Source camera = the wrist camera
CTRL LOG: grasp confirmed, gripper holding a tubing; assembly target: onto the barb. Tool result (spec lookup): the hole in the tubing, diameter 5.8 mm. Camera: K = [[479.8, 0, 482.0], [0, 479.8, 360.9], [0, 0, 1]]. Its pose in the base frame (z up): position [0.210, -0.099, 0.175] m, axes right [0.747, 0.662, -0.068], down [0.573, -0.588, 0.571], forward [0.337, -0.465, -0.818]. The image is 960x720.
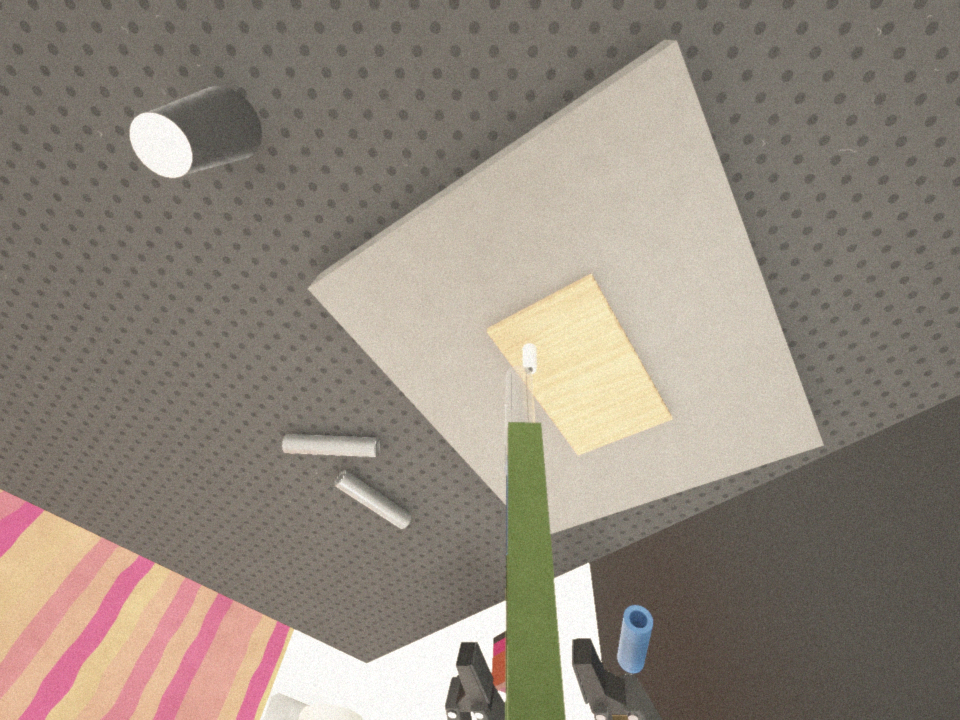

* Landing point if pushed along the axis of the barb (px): (518, 375)
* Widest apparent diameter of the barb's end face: 11 px
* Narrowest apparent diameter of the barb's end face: 9 px
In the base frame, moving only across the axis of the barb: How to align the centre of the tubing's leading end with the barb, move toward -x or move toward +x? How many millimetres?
+x, 1.2 mm
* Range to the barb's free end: 17.6 cm
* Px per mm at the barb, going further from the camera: 2.2
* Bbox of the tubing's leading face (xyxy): [505, 364, 532, 386]
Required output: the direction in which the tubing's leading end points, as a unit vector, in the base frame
[0.01, -0.04, -1.00]
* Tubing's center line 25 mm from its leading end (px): (519, 419)
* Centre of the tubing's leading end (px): (518, 375)
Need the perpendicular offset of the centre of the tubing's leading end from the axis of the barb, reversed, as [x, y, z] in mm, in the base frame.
[1.2, 4.6, 0.0]
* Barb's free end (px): (530, 369)
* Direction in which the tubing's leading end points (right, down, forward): [0.05, -0.54, 0.84]
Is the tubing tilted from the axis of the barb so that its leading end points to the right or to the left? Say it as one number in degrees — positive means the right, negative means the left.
-1
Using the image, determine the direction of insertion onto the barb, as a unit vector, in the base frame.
[0.00, 0.00, -1.00]
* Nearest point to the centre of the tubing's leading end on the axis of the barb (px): (530, 370)
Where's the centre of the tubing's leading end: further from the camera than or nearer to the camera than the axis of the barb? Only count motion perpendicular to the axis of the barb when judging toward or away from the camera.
Further
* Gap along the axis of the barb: 0.3 mm
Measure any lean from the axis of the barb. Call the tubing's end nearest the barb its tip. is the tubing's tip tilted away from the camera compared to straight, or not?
yes
